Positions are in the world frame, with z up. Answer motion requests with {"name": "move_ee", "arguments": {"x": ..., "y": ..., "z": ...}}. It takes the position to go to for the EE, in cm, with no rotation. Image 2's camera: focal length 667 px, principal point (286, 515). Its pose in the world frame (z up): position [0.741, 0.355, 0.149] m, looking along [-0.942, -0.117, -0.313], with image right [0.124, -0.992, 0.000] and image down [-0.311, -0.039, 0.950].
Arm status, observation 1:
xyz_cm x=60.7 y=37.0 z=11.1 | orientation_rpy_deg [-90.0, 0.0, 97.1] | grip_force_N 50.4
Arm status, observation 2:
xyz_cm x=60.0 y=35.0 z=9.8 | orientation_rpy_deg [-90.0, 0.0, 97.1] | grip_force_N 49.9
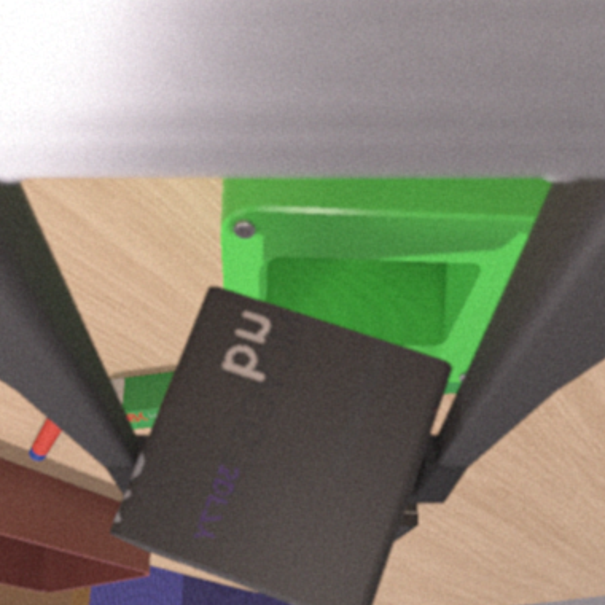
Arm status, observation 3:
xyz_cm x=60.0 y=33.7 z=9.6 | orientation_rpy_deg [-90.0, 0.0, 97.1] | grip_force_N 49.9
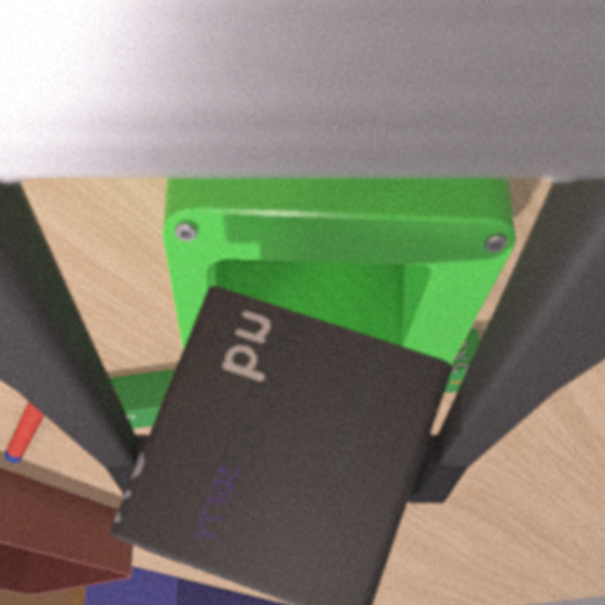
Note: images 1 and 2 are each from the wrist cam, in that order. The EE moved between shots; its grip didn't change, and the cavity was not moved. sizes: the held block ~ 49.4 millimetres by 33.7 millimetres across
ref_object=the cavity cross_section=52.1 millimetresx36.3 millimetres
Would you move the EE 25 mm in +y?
{"name": "move_ee", "arguments": {"x": 60.0, "y": 36.2, "z": 9.6}}

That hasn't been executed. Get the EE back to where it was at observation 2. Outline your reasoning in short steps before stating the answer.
Now at x=60.0 y=33.7 z=9.6
Move by x=0.0 y=1.3 z=0.2
x: 60.0 + 0.0 = 60.0
y: 33.7 + 1.3 = 35.0
z: 9.6 + 0.2 = 9.8
Answer: {"name": "move_ee", "arguments": {"x": 60.0, "y": 35.0, "z": 9.8}}

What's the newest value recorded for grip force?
49.9 N

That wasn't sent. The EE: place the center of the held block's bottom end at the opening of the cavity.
{"name": "move_ee", "arguments": {"x": 57.6, "y": 33.4, "z": 6.9}}
